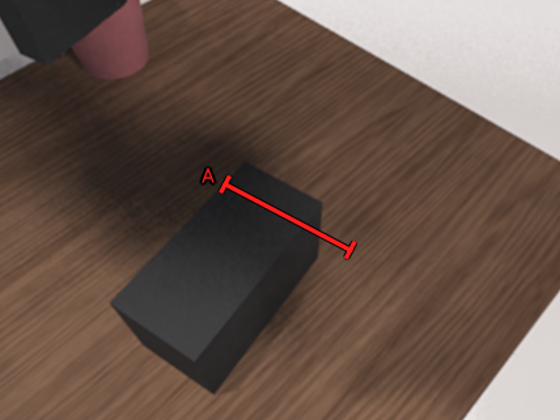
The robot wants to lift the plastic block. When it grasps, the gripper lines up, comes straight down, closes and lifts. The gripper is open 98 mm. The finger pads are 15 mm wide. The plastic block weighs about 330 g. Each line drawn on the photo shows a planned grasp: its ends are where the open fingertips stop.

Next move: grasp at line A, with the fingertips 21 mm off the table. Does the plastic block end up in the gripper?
Yes
